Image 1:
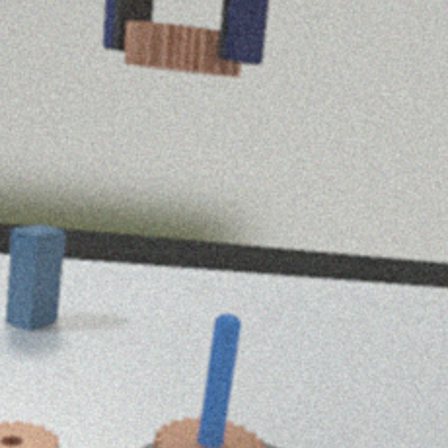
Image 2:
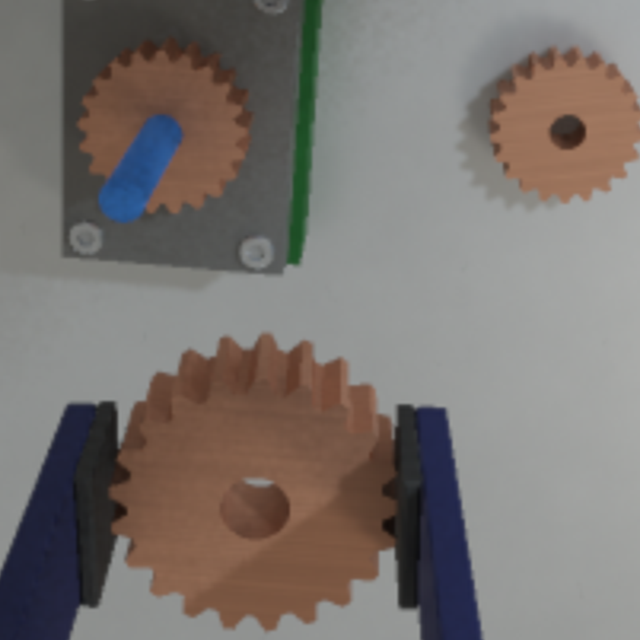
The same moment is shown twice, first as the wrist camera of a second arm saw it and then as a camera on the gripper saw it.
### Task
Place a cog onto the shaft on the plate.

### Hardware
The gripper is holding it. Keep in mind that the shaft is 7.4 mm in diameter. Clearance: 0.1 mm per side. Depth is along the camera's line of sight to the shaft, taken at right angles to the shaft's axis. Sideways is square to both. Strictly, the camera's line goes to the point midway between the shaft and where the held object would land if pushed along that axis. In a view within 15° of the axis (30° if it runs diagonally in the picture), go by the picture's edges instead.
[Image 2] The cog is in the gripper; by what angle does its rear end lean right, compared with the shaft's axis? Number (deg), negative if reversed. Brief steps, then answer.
Leading end at (260, 456)
10 mm back along its center line: (255, 505)
If it were straight, that would be at (250, 505)
The difference has a component of 4.6 px right
At about 9.16 px/mm, that's 4.6 / 9.16 = 0.5 mm
Its rear end leans asin(0.5 / 10) = 3° that way, so its leading end points left
So: 3

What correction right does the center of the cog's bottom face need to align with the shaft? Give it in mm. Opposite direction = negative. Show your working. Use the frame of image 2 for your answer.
Leading end at (260, 456), shaft at (120, 203)
Gap along the axis ≈ 61.6 mm
Pushed straight on, it lands at (302, 254)
Its miss has a component of 187.9 px right
Scale that way ≈ 6.3 px/mm
Offset = 187.9 / 6.3 = 29.8 mm
So: -29.8
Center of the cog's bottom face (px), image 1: (183, 70)
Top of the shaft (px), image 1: (229, 316)
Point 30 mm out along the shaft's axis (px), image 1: (245, 207)
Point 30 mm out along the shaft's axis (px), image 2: (74, 278)
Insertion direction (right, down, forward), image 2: [0.05, -0.32, 0.95]
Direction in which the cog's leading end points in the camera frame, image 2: [0.00, -0.32, 0.95]
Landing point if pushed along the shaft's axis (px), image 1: (156, 284)
